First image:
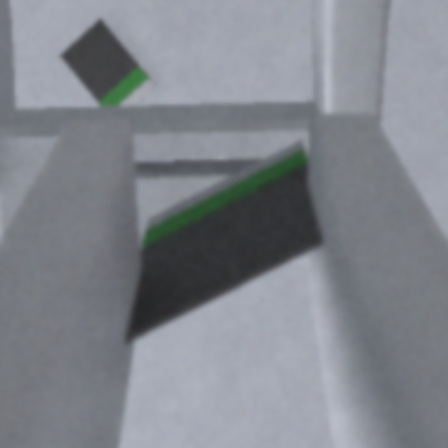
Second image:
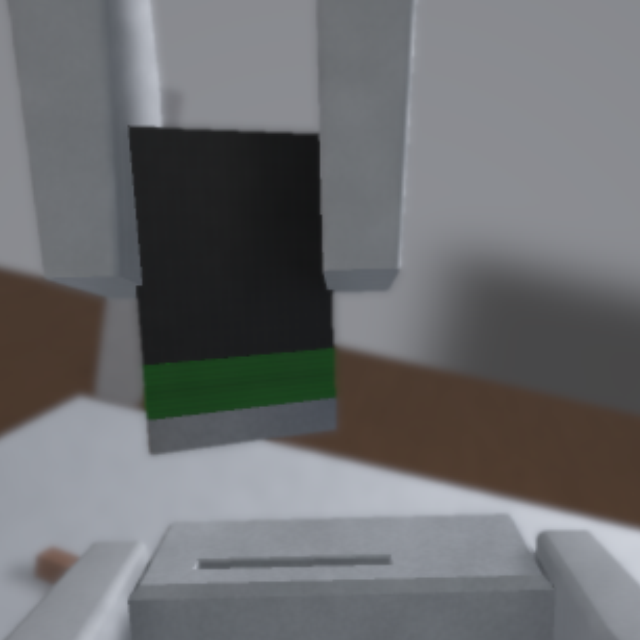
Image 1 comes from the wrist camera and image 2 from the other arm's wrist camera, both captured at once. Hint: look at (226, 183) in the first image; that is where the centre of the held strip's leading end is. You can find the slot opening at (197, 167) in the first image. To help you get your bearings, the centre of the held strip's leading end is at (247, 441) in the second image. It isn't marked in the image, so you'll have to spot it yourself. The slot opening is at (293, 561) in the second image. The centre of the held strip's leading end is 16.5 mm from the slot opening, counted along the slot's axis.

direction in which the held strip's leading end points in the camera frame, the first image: [0.01, -0.11, 0.99]
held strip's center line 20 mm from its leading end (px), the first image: (224, 238)
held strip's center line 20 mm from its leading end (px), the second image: (238, 265)
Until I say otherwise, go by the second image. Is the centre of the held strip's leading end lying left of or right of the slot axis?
left
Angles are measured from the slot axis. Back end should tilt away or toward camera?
toward
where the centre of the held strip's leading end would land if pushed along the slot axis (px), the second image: (255, 570)
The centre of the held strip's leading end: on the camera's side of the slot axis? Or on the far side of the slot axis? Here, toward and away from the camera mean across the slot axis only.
camera's side
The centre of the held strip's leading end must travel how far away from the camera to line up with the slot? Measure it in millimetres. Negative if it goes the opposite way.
1.7
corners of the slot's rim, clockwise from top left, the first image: (116, 161), (277, 157), (277, 173), (116, 177)
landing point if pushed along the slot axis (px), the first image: (226, 152)
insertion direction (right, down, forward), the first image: [0.01, -0.08, 1.00]
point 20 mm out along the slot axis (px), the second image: (285, 406)
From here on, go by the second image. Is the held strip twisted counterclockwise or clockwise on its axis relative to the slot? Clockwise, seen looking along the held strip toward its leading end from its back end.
counterclockwise
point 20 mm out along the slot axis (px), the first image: (191, 207)
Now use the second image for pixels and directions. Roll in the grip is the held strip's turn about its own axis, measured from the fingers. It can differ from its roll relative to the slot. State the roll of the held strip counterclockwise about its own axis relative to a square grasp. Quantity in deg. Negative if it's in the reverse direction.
27
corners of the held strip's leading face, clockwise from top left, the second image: (148, 453), (332, 427), (337, 429), (151, 456)
